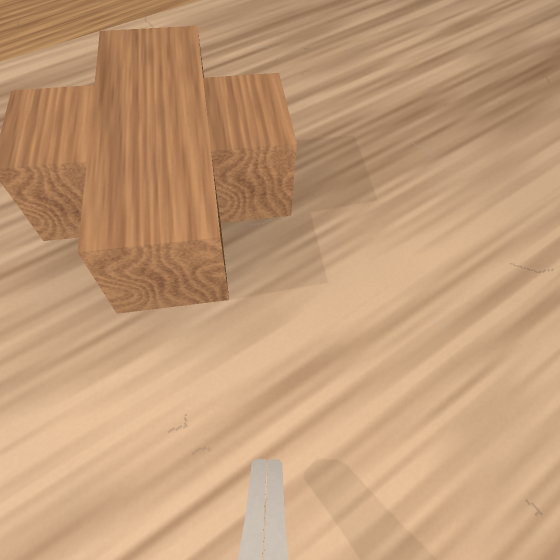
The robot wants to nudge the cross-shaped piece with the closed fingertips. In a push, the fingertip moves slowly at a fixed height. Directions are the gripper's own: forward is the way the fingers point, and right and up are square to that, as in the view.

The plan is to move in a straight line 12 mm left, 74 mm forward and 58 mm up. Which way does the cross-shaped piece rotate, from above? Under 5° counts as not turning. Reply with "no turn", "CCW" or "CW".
CCW
